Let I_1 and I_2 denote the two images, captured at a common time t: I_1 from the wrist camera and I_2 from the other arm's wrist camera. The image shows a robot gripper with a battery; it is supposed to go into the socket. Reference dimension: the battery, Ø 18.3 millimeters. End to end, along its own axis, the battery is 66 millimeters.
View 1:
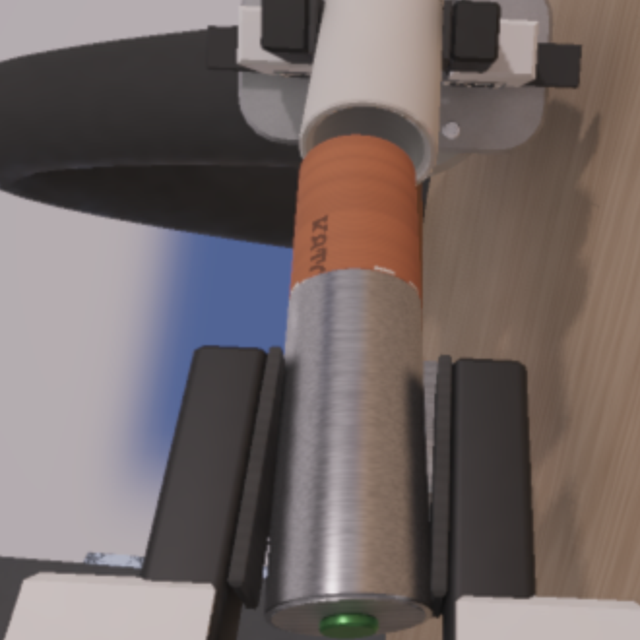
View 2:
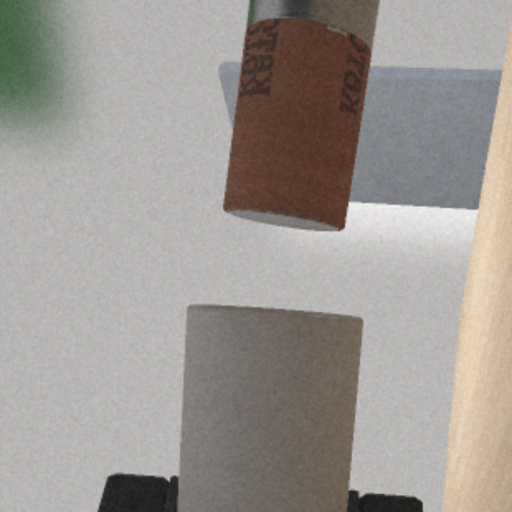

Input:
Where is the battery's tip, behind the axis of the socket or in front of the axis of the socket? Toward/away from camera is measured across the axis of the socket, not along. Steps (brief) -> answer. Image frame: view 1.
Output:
View 1: leading end at [358, 174], socket at [368, 152]
View 2: leading end at [283, 221], socket at [276, 311]
Let g be the gap along the axis, d the offset away from view 1's camera, and s the offset to the right in view 1
s ≈ -1.3 mm
In view 1 it looks 3.7 mm out along the axis: 0.72 g + 0.69 d = 3.7
In view 2 it looks 13.3 mm out along the axis: 1.0 g - 0.03 d - 0.01 s = 13.3
Solving: g = 13.0 mm, d = -8.2 mm
=> in front
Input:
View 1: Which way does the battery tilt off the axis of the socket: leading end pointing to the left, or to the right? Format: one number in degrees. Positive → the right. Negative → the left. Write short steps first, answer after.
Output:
Leading end at [358, 174]
50 mm back along its center line: [351, 483]
If it were straight, that would be at [320, 483]
The difference has a component of 31.1 px to the right
At about 8.4 px/mm, that's 31.1 / 8.4 = 3.7 mm
Its back end leans asin(3.7 / 50) = 4° that way, so its leading end points to the left
=> -4
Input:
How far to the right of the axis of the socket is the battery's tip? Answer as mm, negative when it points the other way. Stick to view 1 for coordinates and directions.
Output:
-1.3
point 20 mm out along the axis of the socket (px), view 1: [358, 241]
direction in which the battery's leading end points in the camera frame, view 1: [-0.04, -0.78, 0.62]
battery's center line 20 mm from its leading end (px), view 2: [303, 81]
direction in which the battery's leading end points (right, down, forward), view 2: [-0.15, 0.98, 0.15]
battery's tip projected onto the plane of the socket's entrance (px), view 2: [277, 309]
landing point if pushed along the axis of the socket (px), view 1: [365, 117]
